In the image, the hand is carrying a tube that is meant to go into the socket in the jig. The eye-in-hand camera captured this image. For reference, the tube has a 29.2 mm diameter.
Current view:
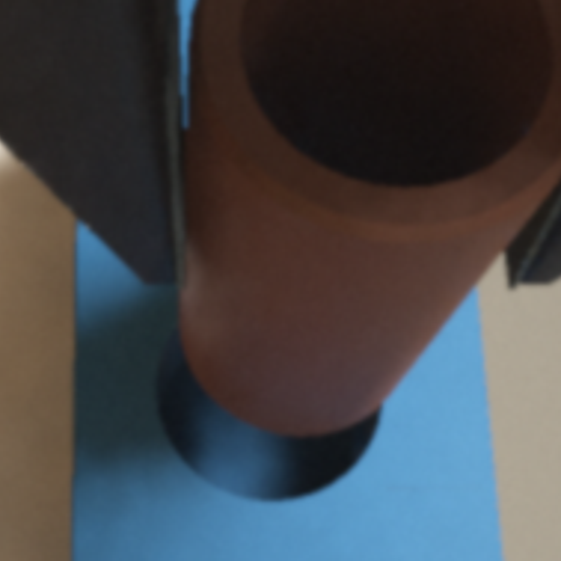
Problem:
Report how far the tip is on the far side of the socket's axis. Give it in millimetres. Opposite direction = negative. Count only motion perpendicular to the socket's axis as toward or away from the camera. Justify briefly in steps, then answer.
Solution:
Tip at (297, 320), socket at (269, 388)
Gap along the axis ≈ 7.6 mm
Pushed straight in, it lands at (290, 339)
Its miss has a component of 53.1 px further from the camera
Scale that way ≈ 7.37 px/mm
Offset = 53.1 / 7.37 = 7.2 mm
Answer: 7.2
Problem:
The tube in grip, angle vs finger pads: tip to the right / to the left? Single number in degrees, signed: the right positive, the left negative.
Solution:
-2
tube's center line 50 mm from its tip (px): (370, 117)
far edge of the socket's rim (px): (305, 287)
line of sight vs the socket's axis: 16°
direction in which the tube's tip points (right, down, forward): [-0.04, 0.27, 0.96]
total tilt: 0°
